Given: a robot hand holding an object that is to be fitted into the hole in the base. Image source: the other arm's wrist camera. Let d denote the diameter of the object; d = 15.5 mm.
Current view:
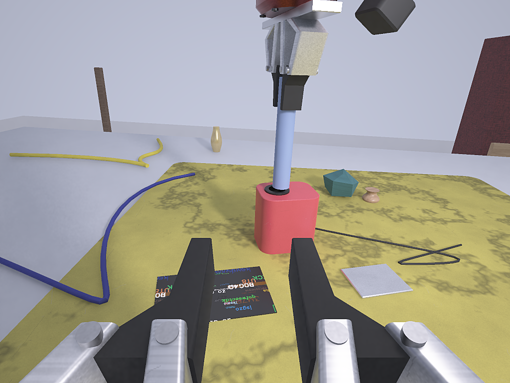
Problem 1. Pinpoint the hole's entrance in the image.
(277, 188)
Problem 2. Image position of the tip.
(280, 186)
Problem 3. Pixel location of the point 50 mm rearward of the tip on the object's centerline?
(284, 132)
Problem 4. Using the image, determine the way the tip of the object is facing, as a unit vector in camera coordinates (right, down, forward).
[-0.03, 0.92, 0.38]
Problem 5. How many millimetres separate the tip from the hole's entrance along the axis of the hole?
4 mm
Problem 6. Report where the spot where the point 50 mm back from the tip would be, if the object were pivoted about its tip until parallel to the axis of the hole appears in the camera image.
(284, 132)
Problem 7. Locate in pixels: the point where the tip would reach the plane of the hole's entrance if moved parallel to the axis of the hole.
(280, 190)
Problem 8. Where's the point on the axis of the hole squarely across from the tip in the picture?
(277, 185)
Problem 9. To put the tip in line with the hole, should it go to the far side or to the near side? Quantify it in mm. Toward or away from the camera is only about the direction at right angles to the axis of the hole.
Hard to tell from this view: somewhere between 4 mm to the near side and 7 mm to the far side. I'd look again from closer, or from another side.
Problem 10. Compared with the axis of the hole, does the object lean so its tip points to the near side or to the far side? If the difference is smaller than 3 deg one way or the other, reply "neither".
neither
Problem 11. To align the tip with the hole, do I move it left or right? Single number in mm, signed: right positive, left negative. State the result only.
-3
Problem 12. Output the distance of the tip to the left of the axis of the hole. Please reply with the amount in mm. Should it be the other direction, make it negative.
-3
